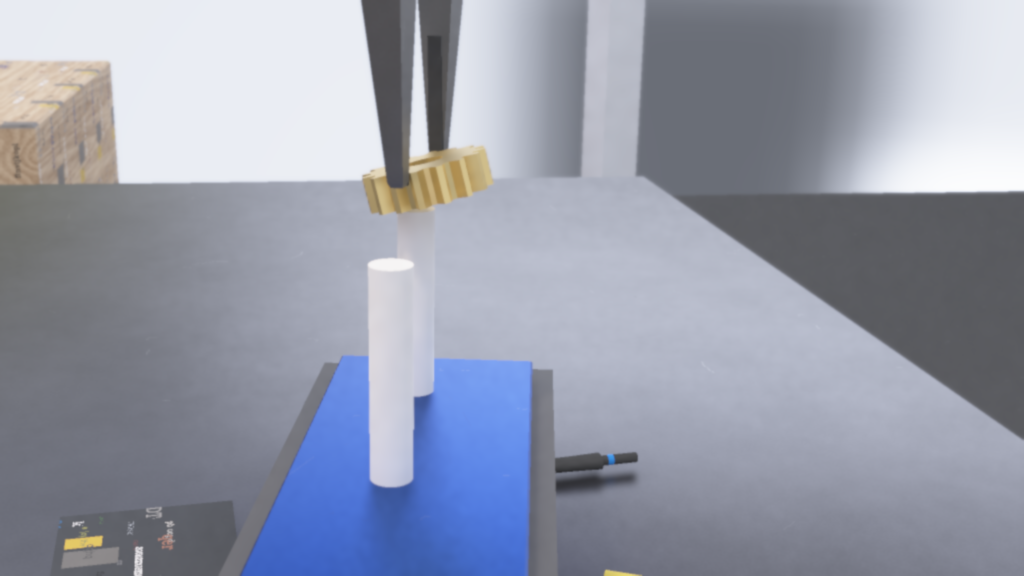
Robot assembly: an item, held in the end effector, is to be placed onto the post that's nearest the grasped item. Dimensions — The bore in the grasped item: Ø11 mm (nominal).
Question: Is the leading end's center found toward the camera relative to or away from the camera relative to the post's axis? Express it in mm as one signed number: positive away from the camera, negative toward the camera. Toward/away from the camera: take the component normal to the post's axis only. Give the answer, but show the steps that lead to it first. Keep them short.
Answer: Leading end at (432, 196), post at (416, 208)
Gap along the axis ≈ 4.6 mm
Pushed straight on, it lands at (431, 212)
Its miss has a component of 4.2 px toward the camera
Scale that way ≈ 0.8 px/mm
Offset = 4.2 / 0.8 = 5.2 mm
Answer: -5.2
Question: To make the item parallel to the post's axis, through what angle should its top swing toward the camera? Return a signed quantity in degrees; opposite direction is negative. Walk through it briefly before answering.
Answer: If it were straight, the item would be seen about 78° from end-on
It's seen about 81° from end-on
Its top leans 81 - 78 = 3° away from the camera, so its leading end points toward the camera
Answer: +3
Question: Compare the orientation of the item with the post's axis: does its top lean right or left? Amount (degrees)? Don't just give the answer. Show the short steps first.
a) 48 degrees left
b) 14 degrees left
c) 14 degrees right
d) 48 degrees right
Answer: Leading end at (432, 196)
10 mm back along its center line: (423, 162)
If it were straight, that would be at (432, 161)
The difference has a component of 8.8 px left
At about 3.61 px/mm, that's 8.8 / 3.61 = 2.4 mm
Its top leans asin(2.4 / 10) = 14° that way, so its leading end points right
Answer: b
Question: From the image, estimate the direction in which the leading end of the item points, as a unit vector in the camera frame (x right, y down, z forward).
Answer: [0.22, 0.94, 0.24]
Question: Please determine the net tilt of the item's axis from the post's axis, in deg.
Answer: 14
